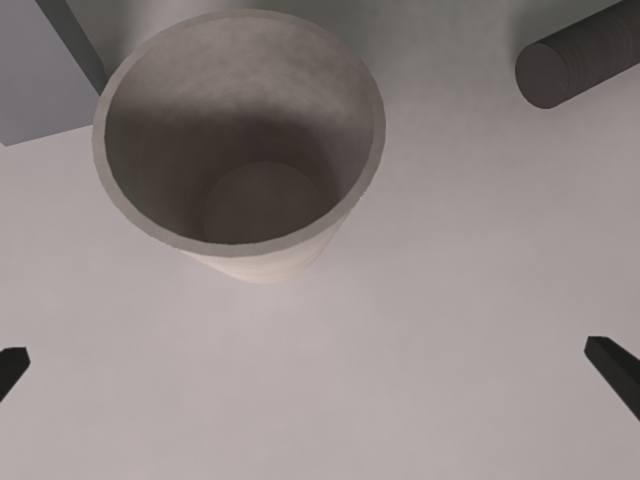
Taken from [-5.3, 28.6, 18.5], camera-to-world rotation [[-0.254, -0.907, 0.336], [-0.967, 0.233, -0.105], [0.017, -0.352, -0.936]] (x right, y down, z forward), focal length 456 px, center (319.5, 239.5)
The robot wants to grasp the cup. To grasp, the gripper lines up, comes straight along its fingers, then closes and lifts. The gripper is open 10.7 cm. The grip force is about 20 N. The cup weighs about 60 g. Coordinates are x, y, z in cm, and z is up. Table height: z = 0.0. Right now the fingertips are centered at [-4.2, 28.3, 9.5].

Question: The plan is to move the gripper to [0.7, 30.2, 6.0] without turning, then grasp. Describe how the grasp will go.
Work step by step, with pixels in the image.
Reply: Open fingertips: [25, 220] and [388, 216]
Their height above the table: 6.0 cm
Way in: clear.
The fingers overlap it by 2.0 cm from their tips.
They only catch its edge, so the first finger pushes it aside.
Answer: A finger catches its edge, and pushes it aside.
